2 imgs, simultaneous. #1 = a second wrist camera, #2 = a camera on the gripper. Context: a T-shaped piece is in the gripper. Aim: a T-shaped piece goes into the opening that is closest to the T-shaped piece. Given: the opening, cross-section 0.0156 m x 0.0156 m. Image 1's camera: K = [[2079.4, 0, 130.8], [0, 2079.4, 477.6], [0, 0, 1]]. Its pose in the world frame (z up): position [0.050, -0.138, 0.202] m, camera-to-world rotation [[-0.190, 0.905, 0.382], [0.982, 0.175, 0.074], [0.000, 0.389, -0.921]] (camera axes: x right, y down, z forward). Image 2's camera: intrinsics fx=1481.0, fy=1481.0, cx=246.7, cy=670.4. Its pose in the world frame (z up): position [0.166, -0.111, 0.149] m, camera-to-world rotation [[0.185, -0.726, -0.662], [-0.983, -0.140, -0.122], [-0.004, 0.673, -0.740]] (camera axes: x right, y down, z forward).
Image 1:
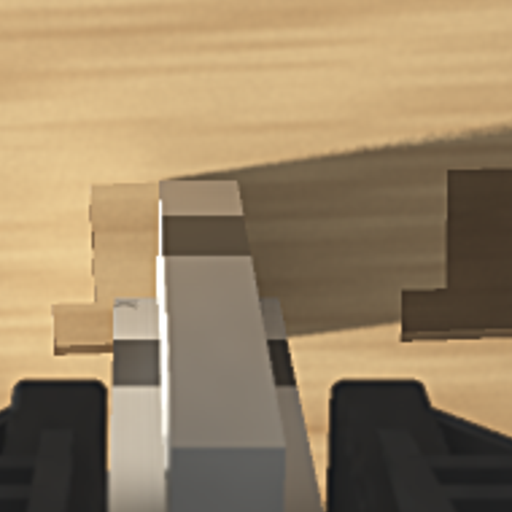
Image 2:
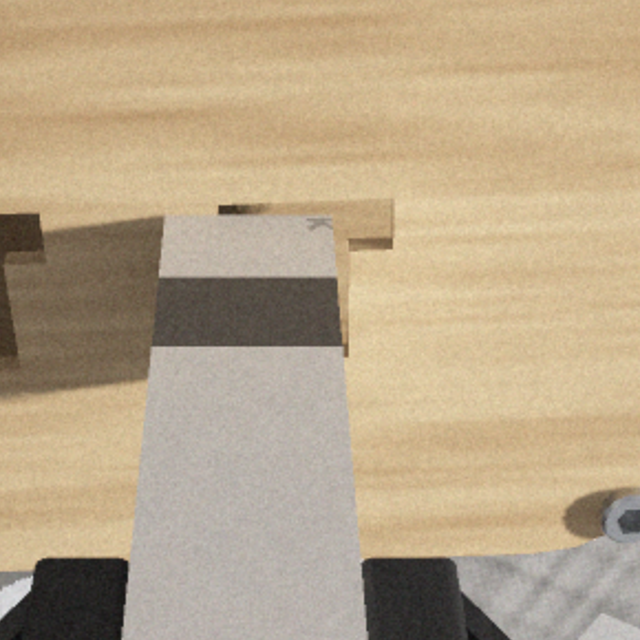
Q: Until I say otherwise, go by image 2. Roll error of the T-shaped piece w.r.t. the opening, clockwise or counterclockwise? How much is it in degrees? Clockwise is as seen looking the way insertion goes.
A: Clockwise, 2°

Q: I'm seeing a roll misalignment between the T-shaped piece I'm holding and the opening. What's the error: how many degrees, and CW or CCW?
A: 2° CW

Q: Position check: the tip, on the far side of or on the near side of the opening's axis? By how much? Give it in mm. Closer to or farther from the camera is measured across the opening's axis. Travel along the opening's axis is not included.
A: Far side, 0.6 mm

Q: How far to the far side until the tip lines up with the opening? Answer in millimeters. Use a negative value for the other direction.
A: -0.6
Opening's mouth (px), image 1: (137, 269)
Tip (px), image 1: (196, 261)
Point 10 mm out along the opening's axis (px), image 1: (137, 304)
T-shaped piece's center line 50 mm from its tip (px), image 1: (218, 482)
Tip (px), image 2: (248, 291)
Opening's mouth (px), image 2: (306, 283)
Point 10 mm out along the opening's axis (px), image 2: (309, 338)
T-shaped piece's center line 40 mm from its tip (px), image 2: (246, 562)
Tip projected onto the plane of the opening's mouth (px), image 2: (248, 290)
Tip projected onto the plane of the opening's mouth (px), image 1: (196, 260)

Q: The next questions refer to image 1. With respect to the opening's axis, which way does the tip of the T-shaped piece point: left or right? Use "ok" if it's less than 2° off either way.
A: ok

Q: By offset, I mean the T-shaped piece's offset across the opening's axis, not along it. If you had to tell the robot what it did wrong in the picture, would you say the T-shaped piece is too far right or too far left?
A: I'd say it's too far right.
